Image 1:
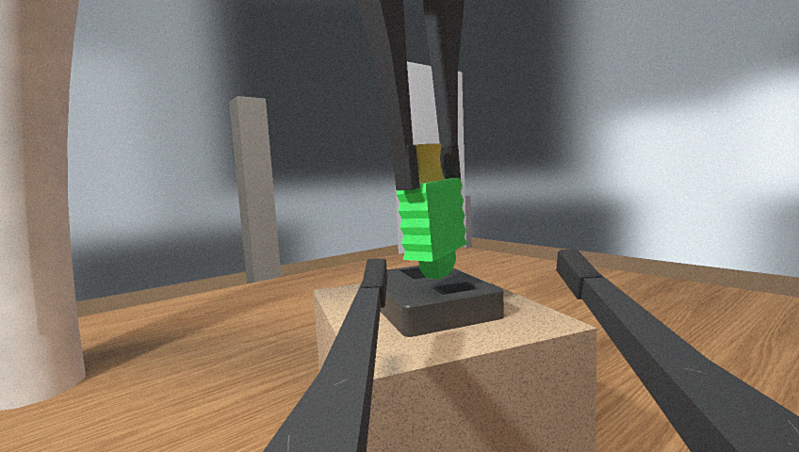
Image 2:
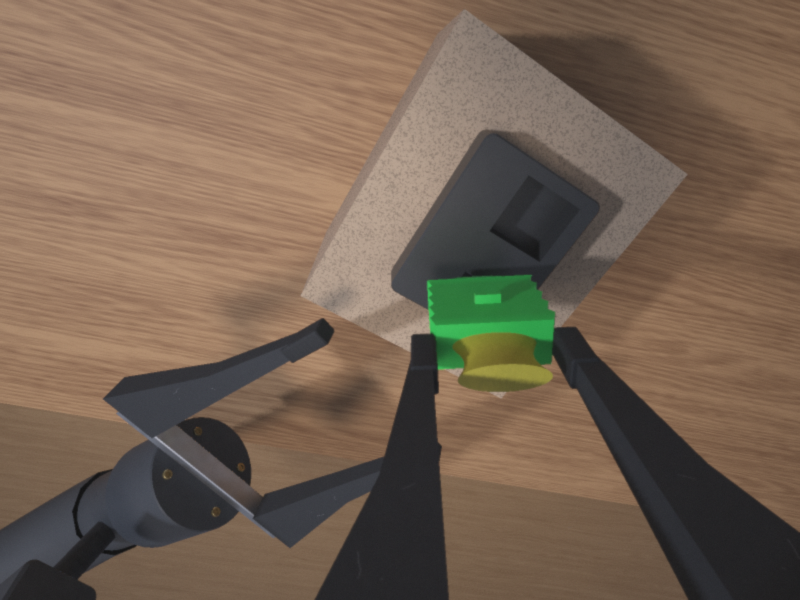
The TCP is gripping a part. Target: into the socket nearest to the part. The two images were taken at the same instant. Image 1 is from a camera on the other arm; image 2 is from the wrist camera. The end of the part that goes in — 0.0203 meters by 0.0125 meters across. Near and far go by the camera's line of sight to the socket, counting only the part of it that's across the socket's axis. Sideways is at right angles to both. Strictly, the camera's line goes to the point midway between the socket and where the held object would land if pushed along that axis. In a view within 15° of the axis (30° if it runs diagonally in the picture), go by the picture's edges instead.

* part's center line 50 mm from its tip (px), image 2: (492, 341)
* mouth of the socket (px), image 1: (455, 287)
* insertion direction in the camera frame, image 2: [-0.03, -0.41, 0.91]
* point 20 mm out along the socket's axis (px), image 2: (485, 318)
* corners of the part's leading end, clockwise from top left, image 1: (426, 278), (438, 271), (451, 272), (439, 279)
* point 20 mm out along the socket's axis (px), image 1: (454, 252)
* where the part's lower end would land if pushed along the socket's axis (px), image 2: (472, 279)
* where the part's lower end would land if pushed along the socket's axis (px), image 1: (439, 286)
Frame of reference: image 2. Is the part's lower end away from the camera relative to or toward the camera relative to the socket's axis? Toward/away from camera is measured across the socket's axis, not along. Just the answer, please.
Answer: toward
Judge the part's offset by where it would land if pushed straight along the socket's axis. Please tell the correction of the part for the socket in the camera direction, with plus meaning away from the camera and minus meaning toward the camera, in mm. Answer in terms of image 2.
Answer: +9.3 mm
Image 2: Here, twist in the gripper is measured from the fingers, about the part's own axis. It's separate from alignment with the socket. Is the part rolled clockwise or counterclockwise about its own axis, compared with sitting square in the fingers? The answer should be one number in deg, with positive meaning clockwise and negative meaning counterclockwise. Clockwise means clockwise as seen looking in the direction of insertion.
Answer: 0
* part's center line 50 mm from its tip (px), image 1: (431, 186)
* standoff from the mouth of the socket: 6.8 mm
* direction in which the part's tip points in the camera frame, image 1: [0.10, 0.98, 0.14]
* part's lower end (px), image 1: (439, 275)
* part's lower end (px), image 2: (475, 285)
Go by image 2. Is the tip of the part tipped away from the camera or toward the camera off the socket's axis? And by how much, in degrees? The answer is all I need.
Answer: away, 3°
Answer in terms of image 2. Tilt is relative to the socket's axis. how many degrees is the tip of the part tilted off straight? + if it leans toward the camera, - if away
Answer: -3°
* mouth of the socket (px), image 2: (477, 298)
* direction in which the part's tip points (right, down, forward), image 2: [0.02, -0.39, 0.92]
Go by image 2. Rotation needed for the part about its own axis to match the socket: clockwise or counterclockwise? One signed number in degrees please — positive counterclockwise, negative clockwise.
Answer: -35
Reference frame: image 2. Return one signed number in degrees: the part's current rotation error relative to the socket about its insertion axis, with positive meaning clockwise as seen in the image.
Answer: -35
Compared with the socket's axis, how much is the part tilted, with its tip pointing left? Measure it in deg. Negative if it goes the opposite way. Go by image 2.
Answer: -2
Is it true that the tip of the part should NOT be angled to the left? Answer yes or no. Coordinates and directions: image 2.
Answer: no
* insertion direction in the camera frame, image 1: [0.05, 0.99, 0.12]
